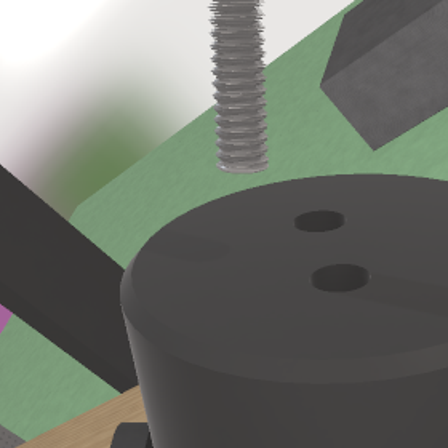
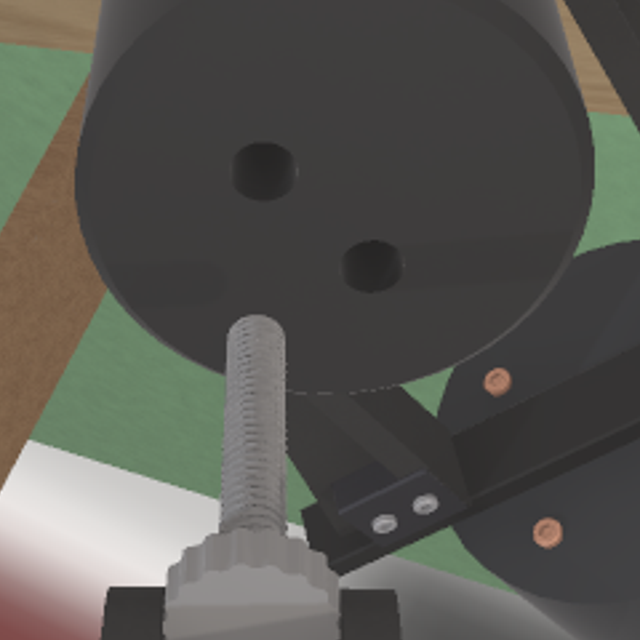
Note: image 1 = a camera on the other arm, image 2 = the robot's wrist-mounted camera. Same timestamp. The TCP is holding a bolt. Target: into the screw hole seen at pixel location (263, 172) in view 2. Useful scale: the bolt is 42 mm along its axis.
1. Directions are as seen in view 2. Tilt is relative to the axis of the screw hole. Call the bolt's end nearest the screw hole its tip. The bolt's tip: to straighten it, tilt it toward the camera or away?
Toward, by 7°.

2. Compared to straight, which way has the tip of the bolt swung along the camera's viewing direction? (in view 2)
Away from the camera

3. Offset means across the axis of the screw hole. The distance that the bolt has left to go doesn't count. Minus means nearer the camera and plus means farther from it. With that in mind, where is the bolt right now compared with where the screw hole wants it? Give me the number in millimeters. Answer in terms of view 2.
+12 mm

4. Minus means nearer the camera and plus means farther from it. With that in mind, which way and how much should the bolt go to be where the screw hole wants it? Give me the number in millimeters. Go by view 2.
-12 mm

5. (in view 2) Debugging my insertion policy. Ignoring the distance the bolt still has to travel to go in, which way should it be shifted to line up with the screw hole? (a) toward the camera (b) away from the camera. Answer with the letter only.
a

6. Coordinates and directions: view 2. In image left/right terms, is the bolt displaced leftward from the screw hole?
Yes
